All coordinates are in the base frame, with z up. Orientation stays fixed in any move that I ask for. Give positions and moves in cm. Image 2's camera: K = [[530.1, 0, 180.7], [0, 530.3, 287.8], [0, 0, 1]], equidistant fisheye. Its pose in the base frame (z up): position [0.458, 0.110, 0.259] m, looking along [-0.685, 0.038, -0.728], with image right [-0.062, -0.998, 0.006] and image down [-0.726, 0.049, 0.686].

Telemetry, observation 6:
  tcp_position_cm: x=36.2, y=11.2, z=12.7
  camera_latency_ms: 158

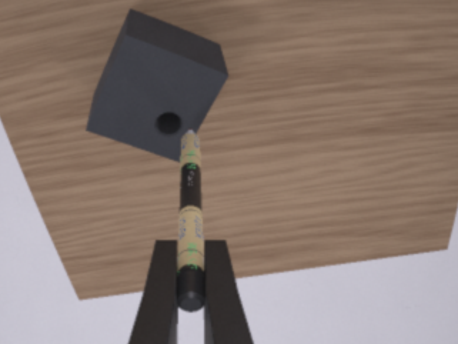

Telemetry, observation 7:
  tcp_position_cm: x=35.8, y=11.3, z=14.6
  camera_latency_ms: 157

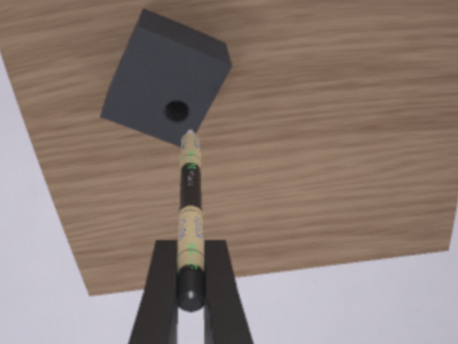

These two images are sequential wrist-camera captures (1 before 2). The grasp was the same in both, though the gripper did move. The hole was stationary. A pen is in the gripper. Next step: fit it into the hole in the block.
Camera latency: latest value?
157 ms
